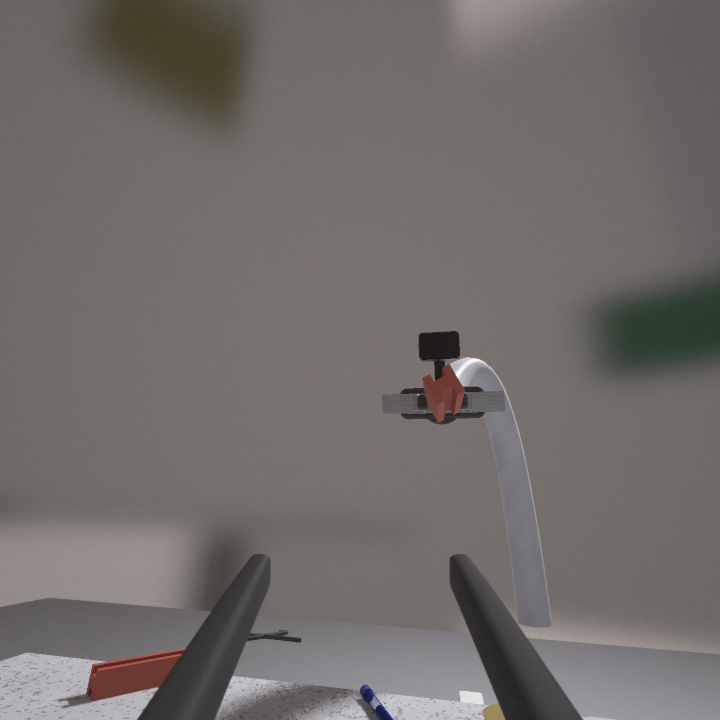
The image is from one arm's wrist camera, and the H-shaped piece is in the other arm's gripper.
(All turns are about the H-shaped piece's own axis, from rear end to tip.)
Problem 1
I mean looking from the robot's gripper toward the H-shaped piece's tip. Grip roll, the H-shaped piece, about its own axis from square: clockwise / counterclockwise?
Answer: Clockwise

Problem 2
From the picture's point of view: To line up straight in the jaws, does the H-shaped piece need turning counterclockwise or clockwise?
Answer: Clockwise
